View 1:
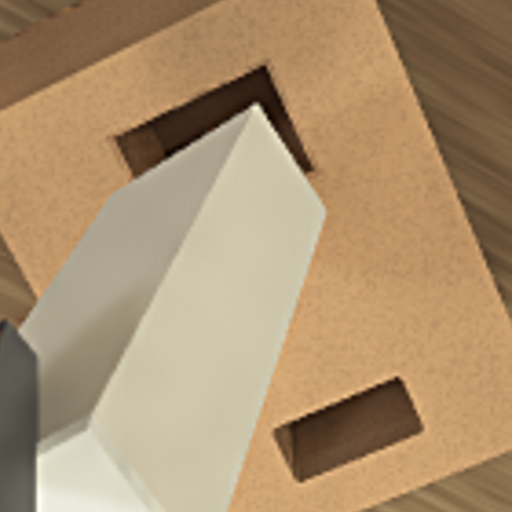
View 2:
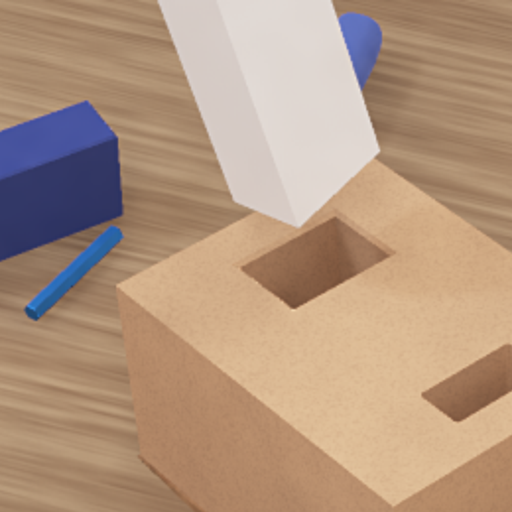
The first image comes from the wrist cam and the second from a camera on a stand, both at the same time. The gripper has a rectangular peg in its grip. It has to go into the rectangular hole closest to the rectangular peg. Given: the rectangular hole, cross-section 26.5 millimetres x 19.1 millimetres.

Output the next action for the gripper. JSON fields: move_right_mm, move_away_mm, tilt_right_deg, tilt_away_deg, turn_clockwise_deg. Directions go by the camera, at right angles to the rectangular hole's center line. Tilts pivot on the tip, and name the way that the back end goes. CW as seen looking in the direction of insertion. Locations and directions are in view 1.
{"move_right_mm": 0.0, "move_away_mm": -0.1, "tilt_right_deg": 12, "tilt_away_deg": 1, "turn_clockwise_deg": 9}
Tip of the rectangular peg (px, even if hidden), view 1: [218, 200]
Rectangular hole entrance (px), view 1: [214, 155]
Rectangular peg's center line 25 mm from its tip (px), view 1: [187, 262]
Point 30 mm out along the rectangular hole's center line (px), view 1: [220, 220]
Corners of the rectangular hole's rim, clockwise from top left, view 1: [113, 139], [265, 65], [314, 171], [165, 240]
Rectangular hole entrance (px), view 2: [314, 258]
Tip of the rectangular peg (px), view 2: [308, 179]
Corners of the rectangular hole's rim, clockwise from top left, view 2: [238, 264], [335, 212], [390, 252], [293, 306]
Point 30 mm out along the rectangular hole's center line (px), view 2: [305, 144]
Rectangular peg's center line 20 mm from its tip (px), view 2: [282, 106]
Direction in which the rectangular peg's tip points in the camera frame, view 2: [0.21, 0.67, 0.71]
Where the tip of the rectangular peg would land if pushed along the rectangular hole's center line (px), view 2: [315, 258]
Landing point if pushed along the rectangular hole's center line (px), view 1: [214, 156]
